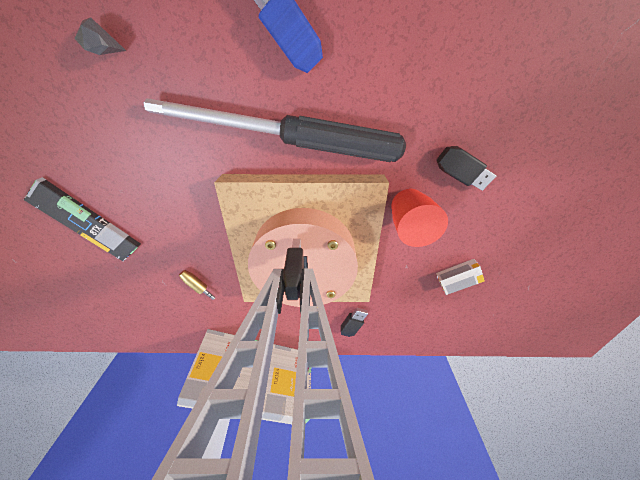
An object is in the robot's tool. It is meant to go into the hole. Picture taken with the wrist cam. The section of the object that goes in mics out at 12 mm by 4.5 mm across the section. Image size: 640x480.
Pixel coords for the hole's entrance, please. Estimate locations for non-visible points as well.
(304, 263)
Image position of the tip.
(297, 246)
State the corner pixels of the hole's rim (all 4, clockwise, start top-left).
(300, 256), (307, 256), (308, 270), (300, 270)
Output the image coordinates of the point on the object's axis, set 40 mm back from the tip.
(291, 293)
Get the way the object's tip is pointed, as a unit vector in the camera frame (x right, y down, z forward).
[-0.01, -0.57, 0.82]
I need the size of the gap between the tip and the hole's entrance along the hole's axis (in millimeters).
3 mm
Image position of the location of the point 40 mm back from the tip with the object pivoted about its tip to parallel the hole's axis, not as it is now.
(291, 293)
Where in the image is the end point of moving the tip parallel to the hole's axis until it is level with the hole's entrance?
(297, 243)
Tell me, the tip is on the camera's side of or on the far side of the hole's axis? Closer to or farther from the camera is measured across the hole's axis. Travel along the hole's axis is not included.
Camera's side
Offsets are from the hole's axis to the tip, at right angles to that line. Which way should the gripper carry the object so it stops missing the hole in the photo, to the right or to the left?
It should carry it to the right.
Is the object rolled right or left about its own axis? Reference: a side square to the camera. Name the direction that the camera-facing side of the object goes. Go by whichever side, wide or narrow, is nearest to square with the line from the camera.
Left
